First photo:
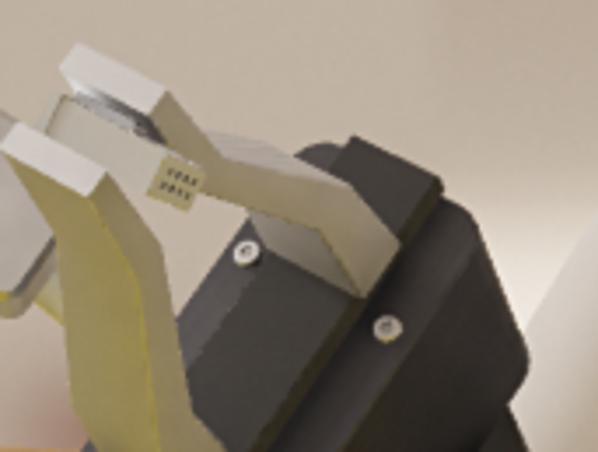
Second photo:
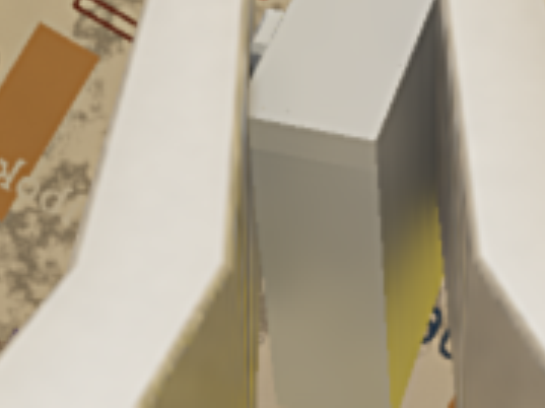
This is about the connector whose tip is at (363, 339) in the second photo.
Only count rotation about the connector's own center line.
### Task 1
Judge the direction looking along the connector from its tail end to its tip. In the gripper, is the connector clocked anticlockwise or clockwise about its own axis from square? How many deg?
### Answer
Clockwise, 18.5°

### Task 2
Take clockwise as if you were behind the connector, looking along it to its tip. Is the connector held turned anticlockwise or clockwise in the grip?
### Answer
Clockwise

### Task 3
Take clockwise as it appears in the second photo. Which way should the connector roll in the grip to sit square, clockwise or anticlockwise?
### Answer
Anticlockwise

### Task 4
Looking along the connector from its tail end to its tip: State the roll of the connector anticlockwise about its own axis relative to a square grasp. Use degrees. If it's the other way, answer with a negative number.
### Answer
-18.5
